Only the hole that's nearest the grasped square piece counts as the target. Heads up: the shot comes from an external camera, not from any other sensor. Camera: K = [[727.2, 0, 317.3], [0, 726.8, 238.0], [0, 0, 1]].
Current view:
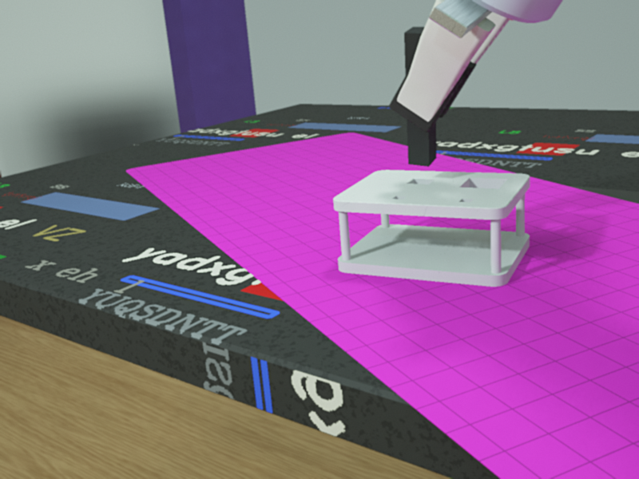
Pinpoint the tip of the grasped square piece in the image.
(422, 161)
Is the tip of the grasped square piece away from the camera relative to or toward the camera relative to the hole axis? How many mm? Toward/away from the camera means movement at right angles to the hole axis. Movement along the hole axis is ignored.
Hard to tell from this view: somewhere between 10 mm toward and 0 mm. A closer look or another angle would help.
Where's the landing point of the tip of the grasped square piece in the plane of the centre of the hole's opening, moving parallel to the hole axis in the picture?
(423, 181)
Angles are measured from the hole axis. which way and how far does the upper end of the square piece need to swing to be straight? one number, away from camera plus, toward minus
+11°
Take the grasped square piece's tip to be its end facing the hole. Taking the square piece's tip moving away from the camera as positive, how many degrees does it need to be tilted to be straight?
-11°
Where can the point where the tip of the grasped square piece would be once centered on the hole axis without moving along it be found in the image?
(420, 161)
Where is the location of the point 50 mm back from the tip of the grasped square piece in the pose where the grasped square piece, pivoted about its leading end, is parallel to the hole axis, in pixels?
(419, 72)
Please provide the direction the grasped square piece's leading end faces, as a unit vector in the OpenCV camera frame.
[0.09, 0.87, 0.48]
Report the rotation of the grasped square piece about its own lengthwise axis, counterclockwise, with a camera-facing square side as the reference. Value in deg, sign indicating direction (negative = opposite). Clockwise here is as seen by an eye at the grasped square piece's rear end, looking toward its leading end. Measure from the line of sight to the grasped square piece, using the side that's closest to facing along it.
-20
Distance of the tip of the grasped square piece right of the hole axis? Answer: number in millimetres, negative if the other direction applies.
1
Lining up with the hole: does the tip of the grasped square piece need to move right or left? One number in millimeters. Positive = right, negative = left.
-1
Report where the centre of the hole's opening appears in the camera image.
(421, 181)
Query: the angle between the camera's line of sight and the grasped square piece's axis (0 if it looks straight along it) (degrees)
67°
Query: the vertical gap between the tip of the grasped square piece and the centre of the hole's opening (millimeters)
12 mm
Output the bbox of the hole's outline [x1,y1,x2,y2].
[406, 178, 435, 184]
